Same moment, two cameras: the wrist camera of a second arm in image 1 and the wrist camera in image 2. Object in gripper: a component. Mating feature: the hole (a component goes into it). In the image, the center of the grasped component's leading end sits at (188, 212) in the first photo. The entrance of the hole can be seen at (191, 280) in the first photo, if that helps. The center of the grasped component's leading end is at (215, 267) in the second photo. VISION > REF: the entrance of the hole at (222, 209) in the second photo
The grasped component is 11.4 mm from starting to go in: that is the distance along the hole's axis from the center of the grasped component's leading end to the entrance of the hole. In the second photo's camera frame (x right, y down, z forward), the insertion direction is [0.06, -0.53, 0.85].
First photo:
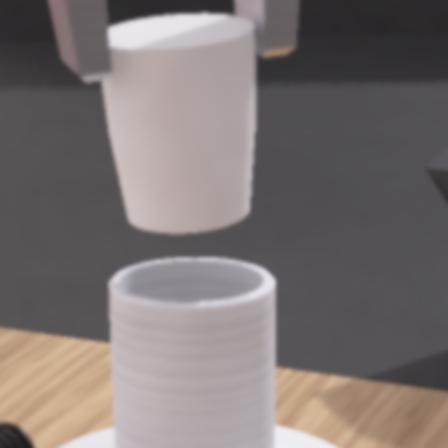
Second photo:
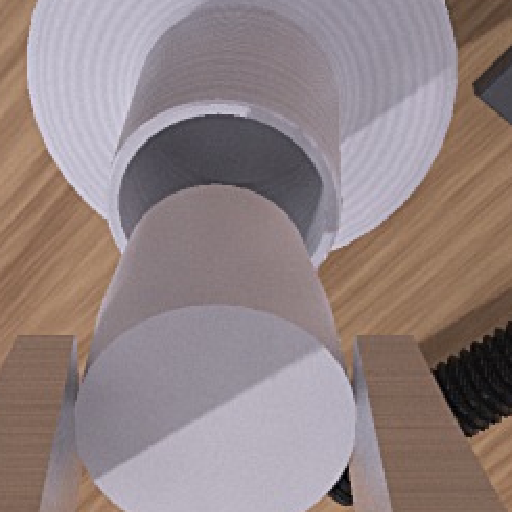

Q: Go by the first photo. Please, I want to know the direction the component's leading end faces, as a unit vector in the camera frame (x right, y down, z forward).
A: [0.09, 0.94, 0.32]
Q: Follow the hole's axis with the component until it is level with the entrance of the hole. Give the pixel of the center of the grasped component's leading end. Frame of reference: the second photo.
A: (222, 218)
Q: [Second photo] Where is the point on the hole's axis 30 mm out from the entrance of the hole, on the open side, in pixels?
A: (201, 356)
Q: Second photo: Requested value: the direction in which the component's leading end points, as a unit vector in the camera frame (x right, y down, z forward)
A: [-0.02, -0.48, 0.88]
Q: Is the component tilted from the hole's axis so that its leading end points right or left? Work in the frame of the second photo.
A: left
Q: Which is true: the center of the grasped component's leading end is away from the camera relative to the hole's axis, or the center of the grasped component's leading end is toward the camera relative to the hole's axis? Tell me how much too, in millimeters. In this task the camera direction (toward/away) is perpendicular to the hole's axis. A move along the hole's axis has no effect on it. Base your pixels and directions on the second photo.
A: away, 1.1 mm
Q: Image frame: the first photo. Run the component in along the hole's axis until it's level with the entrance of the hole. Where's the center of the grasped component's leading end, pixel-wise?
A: (189, 278)
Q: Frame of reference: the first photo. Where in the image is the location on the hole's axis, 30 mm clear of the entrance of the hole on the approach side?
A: (188, 102)
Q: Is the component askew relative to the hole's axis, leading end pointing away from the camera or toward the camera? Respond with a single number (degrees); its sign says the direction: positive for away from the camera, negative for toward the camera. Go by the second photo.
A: 4
